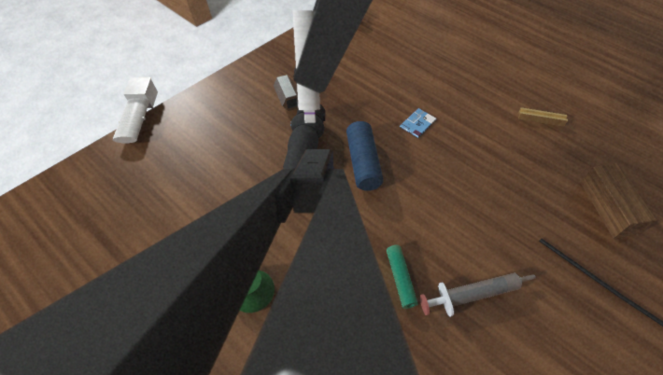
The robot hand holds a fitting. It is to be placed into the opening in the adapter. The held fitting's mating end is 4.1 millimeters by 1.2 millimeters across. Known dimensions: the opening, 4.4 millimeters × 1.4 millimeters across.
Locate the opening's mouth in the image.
(312, 162)

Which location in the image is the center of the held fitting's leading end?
(310, 122)

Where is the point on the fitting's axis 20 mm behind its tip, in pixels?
(307, 69)

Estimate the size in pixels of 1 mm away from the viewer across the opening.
0.8

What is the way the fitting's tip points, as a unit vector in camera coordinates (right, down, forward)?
[0.00, 0.95, 0.31]

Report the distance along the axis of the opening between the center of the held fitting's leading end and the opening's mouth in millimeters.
16.8 mm

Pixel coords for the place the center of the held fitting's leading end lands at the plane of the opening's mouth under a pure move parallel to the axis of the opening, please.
(312, 162)

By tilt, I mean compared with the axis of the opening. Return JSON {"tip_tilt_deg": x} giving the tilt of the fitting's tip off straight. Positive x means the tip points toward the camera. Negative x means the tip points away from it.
{"tip_tilt_deg": 5}

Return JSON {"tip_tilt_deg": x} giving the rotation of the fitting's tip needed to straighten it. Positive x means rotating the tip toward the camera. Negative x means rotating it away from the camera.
{"tip_tilt_deg": -5}

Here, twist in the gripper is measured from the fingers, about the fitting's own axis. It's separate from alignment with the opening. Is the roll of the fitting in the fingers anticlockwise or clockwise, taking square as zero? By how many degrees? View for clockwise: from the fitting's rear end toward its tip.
Unclear from this view: probably between 21° clockwise and 23° anticlockwise. A closer look or another angle would help.

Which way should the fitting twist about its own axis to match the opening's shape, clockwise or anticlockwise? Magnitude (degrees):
Can't tell exactly from this view: probably between 35° clockwise and 9° anticlockwise. A closer look or another angle would help.

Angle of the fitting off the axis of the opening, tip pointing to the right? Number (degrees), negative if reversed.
-1
